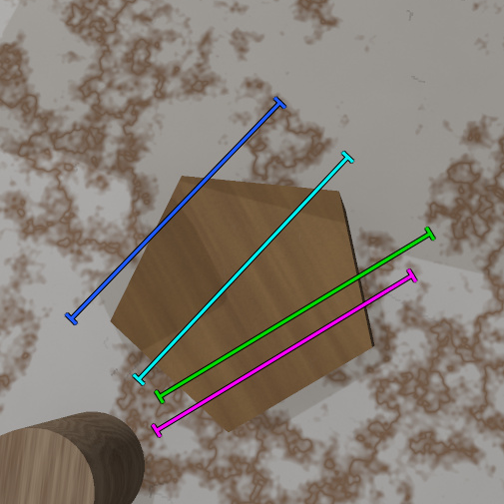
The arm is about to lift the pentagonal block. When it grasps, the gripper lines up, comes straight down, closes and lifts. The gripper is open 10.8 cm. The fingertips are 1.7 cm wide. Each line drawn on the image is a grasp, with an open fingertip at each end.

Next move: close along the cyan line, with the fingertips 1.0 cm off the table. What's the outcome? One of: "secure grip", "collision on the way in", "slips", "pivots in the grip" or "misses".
secure grip
